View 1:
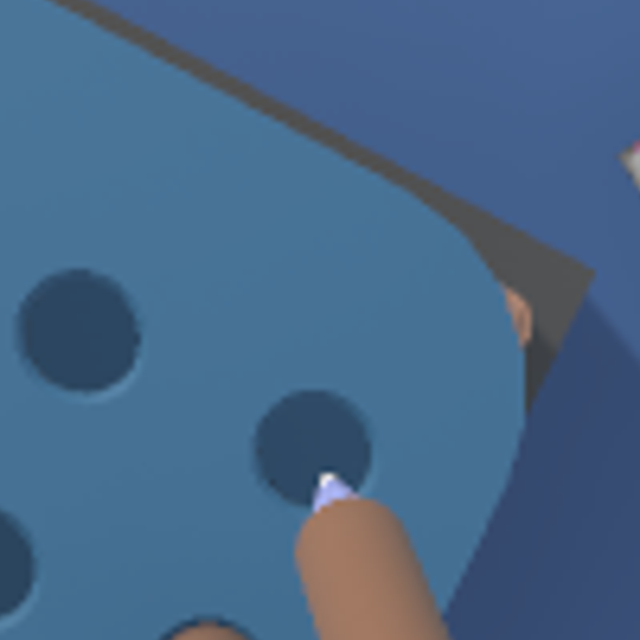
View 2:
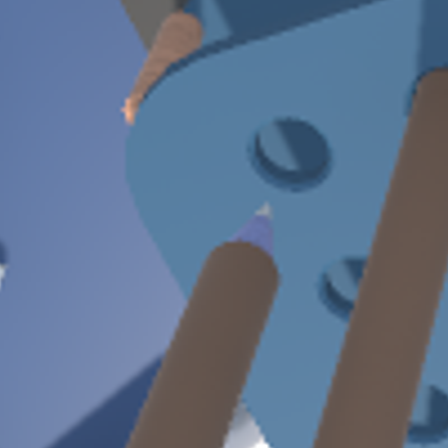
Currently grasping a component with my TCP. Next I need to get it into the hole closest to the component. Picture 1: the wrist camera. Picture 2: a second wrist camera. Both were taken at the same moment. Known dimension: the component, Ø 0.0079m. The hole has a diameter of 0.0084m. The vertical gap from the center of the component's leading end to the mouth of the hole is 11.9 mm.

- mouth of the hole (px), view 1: (316, 455)
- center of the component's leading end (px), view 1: (327, 479)
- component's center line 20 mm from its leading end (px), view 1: (357, 564)
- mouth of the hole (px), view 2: (290, 154)
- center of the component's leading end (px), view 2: (267, 207)
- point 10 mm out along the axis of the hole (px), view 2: (272, 204)
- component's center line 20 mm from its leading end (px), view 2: (236, 287)
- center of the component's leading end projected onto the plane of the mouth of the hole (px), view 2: (288, 147)
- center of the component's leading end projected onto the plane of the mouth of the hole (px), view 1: (325, 463)
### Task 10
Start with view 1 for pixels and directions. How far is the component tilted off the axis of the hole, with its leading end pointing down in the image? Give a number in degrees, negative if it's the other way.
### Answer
-10.7
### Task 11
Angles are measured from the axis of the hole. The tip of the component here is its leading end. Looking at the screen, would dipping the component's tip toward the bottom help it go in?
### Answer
Yes
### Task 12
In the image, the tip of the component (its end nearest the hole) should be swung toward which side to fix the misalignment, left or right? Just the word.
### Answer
right
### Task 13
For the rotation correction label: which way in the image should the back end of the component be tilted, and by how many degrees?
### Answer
Left, 4.6°
